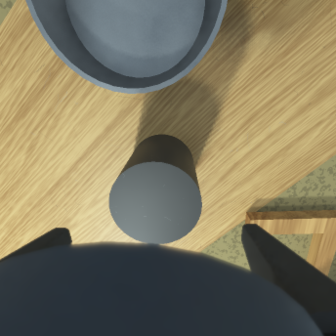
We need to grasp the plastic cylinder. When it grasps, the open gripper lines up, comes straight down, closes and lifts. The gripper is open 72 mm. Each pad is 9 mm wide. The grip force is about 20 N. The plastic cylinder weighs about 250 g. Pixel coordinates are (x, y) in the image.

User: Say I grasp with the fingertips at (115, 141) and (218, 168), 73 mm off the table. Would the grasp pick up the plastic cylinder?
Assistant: No.
